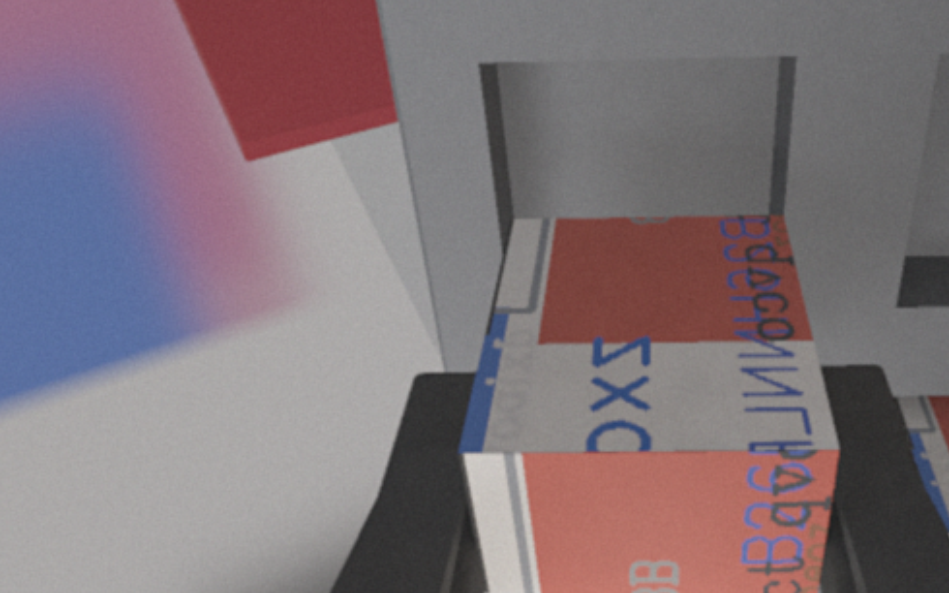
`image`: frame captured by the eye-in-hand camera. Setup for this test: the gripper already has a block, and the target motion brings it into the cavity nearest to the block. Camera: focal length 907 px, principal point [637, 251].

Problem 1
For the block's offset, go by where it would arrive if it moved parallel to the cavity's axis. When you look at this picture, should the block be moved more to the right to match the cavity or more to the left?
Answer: left

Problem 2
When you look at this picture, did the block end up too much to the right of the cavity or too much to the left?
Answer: right

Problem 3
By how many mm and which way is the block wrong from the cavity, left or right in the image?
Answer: 1 mm right

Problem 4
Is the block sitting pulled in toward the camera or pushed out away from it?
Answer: Pushed out away from the camera, 9 mm.
